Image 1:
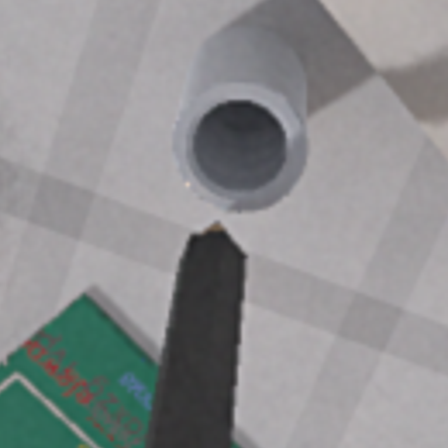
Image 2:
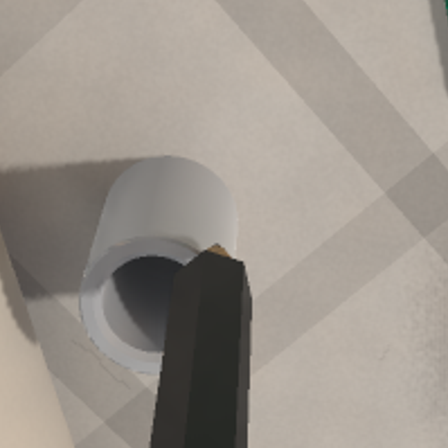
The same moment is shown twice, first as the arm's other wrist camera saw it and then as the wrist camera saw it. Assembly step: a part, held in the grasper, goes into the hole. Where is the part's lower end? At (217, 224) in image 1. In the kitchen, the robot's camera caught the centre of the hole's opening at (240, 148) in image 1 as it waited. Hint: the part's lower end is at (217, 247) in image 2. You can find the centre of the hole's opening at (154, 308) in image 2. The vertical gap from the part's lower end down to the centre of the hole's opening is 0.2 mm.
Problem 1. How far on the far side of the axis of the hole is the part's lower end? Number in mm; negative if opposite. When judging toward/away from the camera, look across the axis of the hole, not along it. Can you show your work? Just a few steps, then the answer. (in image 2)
Image 2: leading end at (217, 247), hole at (154, 308)
Image 1: leading end at (217, 224), hole at (240, 148)
Let g be the gap along the axis, d the offset away from image 2's camera, and s the offset to the right in image 2
s ≈ 6.6 mm
In image 2 it looks -9.1 mm out along the axis: 0.4 g + 0.91 d - 0.03 s = -9.1
In image 1 it looks 11.1 mm out along the axis: 0.31 g - 0.87 d + 0.38 s = 11.1
Solving: g = 0.1 mm, d = -9.8 mm
Answer: -9.8

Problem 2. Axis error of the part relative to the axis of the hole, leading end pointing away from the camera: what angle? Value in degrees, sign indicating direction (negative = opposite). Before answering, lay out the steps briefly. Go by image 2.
If it were straight, the part would be seen about 21° from end-on
It's seen about 21° from end-on
Its tail end leans 21 - 21 = 0°
Answer: 0
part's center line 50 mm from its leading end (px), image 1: (196, 383)
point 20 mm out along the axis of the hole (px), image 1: (235, 196)
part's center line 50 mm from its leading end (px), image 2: (201, 425)
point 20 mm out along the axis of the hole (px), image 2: (141, 375)
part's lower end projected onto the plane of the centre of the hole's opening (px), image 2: (217, 246)
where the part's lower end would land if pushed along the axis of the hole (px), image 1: (217, 223)

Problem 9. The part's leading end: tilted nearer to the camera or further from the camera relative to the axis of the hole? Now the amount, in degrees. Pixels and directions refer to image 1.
nearer, 1°

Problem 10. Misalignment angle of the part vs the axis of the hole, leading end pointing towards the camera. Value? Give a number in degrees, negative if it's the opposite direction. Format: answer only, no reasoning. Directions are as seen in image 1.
+1
